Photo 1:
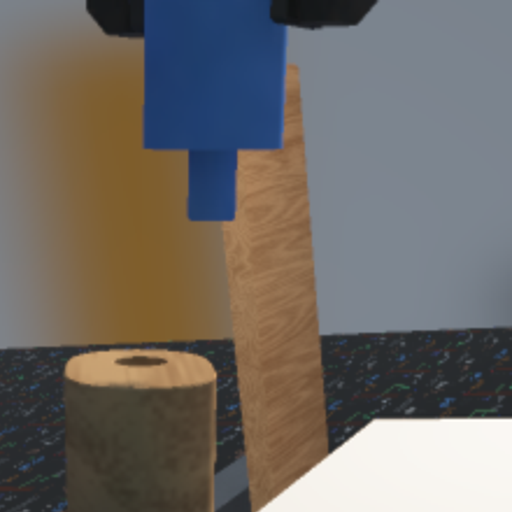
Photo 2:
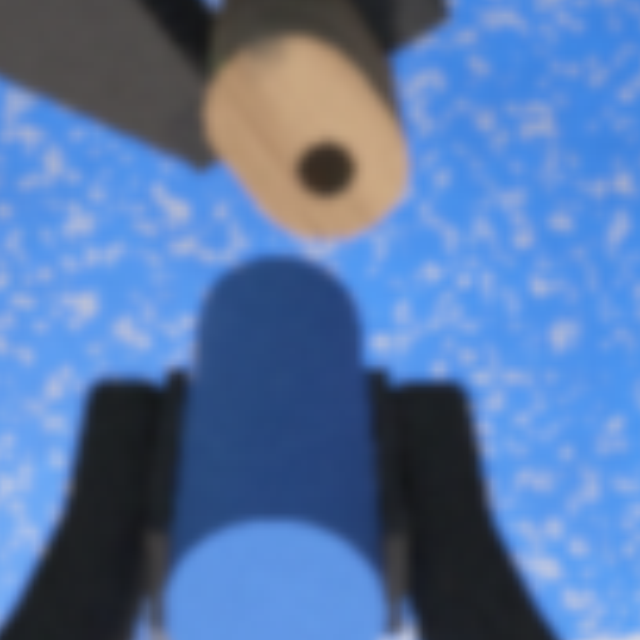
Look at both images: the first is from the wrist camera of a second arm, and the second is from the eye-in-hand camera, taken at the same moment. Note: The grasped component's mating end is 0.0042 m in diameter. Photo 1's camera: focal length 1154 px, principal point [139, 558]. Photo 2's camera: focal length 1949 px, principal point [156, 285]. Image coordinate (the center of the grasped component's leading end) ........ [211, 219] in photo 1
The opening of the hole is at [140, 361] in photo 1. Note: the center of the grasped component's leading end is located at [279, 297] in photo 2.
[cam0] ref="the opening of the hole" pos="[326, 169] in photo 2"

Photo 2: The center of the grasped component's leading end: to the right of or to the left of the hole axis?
Left
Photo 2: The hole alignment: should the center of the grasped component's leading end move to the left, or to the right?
Right
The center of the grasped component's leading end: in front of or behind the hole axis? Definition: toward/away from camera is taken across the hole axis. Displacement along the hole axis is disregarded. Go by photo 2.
Behind
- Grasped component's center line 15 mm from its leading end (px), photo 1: [215, 34]
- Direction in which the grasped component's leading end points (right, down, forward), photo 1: [0.00, 0.94, 0.35]
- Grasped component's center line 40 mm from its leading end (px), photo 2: [275, 583]
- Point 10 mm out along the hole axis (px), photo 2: [329, 215]
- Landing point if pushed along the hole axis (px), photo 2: [279, 237]
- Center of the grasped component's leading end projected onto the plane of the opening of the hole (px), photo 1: [208, 355]
